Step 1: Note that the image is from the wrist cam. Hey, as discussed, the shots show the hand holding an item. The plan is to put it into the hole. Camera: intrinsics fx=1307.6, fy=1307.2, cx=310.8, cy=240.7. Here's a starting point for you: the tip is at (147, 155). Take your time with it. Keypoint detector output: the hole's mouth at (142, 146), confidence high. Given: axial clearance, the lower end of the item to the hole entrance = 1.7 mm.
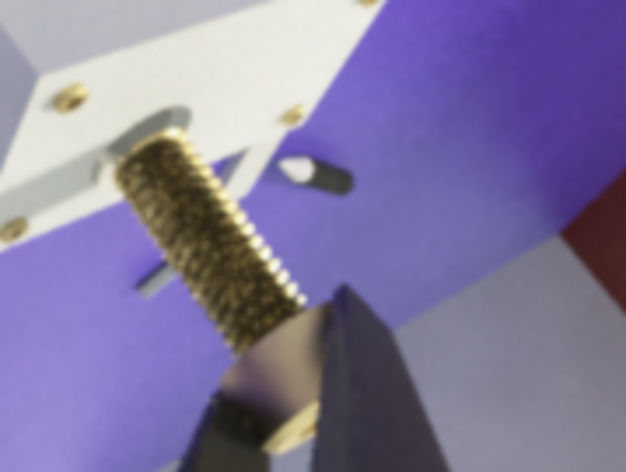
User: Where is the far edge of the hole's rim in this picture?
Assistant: (152, 159)

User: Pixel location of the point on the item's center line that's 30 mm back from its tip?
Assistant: (276, 338)

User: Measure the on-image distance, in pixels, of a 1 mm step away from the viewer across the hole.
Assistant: 2.7

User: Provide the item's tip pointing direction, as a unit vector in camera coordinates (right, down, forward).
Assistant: [-0.57, -0.79, 0.22]

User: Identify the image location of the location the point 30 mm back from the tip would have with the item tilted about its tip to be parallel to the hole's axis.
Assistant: (282, 334)

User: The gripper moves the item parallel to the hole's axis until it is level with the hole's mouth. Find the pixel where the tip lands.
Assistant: (139, 145)
